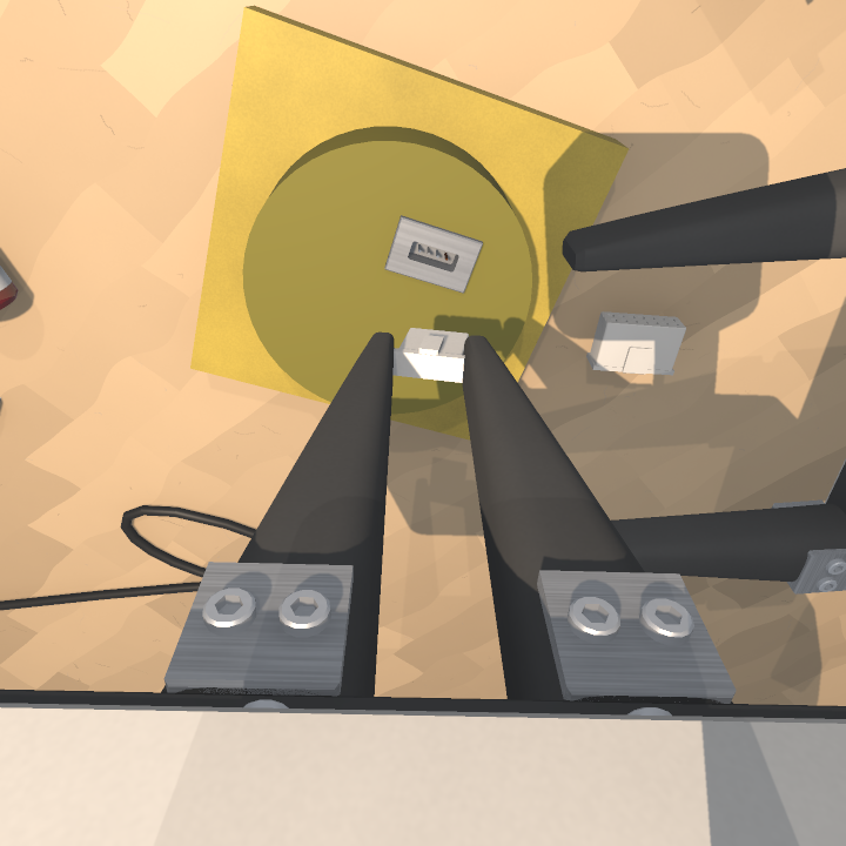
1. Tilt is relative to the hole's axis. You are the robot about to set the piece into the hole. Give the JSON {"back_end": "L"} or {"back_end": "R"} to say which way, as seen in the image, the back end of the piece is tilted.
{"back_end": "L"}

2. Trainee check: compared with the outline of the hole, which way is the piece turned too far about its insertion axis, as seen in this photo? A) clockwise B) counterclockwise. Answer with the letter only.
B

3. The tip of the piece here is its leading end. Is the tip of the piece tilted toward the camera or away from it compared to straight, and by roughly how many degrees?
Away from the camera, 8°

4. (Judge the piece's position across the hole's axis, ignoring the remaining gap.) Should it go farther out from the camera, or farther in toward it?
Farther in toward the camera, 2.9 mm.

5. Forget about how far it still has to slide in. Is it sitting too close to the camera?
No

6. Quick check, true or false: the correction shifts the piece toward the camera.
True

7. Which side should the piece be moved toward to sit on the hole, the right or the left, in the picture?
right
